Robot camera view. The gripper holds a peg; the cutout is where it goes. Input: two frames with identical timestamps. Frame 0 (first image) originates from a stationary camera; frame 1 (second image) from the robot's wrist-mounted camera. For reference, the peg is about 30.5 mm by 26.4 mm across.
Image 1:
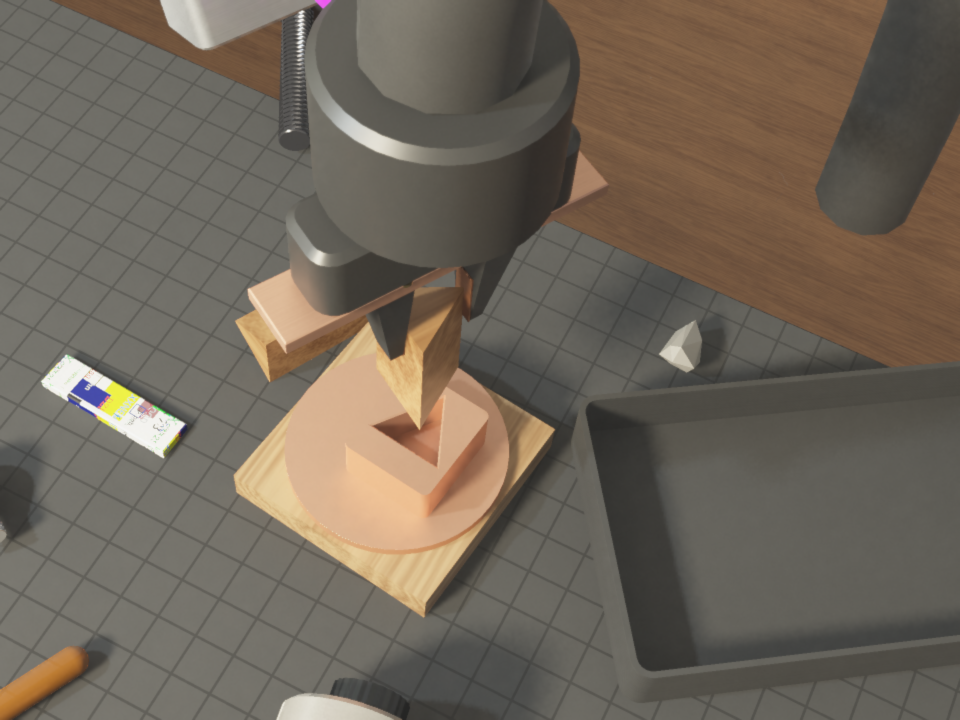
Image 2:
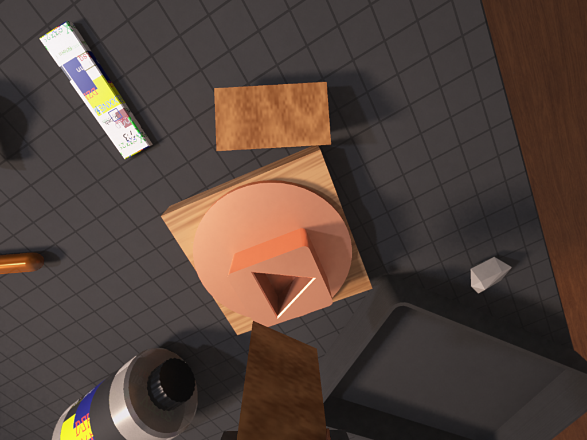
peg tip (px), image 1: (418, 388)
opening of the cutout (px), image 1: (417, 429)
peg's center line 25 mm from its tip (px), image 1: (419, 352)
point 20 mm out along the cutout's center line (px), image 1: (419, 403)
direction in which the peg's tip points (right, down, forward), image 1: [-0.06, 0.52, 0.85]
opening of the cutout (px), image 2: (281, 290)
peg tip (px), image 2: (275, 348)
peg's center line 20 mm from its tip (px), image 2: (273, 391)
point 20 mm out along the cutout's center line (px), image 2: (281, 316)
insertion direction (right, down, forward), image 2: [-0.02, -0.41, 0.91]
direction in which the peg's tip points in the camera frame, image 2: [-0.01, -0.41, 0.91]
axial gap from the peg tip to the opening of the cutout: 3.76 cm
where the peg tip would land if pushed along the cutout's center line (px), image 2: (276, 293)
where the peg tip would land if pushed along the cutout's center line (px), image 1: (415, 436)

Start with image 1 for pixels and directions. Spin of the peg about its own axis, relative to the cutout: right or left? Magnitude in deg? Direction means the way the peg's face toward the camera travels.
23 deg left

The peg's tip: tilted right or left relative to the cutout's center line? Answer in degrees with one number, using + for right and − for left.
+1

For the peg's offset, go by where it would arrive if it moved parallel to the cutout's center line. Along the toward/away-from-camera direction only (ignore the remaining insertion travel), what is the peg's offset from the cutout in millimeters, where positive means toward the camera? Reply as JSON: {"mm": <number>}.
{"mm": 3.3}

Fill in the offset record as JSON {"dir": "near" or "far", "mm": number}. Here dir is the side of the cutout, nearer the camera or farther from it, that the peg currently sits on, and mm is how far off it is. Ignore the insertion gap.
{"dir": "near", "mm": 3.3}

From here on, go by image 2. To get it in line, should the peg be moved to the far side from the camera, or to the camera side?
To the camera side, 2.3 mm.

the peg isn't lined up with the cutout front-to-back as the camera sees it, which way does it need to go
forward, toward the camera
